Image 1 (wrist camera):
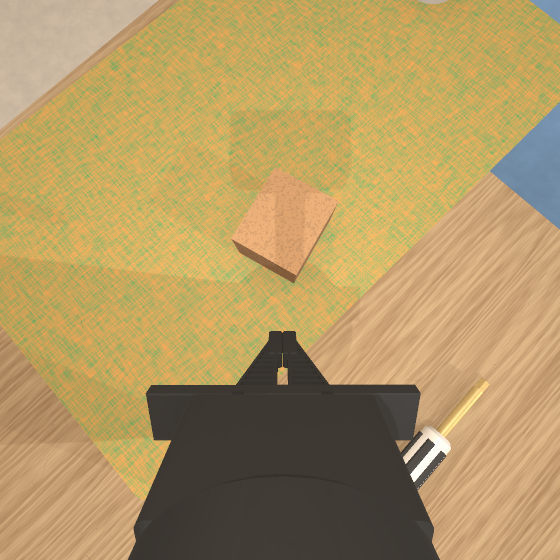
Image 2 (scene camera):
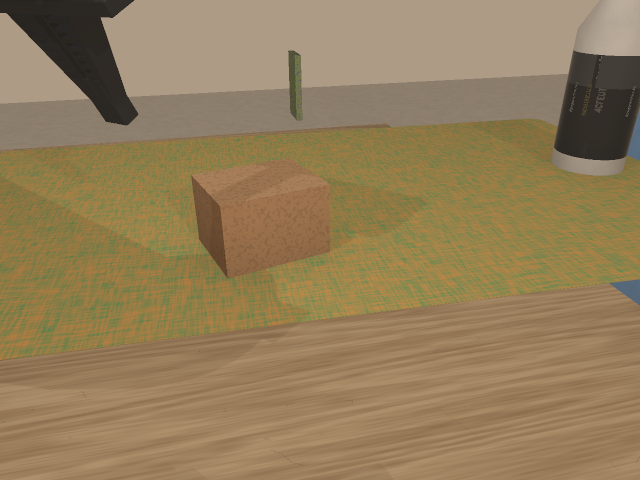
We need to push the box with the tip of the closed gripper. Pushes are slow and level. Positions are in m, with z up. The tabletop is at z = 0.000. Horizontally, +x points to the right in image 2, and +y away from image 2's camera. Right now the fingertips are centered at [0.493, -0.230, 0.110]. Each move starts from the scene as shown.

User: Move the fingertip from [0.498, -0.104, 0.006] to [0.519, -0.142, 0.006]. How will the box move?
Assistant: It slides, and turns counterclockwise by about 35° (seen from above).

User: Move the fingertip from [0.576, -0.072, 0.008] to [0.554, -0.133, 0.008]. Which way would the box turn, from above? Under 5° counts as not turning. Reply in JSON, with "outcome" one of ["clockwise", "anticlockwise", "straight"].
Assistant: {"outcome": "straight"}

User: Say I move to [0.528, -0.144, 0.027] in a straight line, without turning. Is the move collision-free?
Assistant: No.
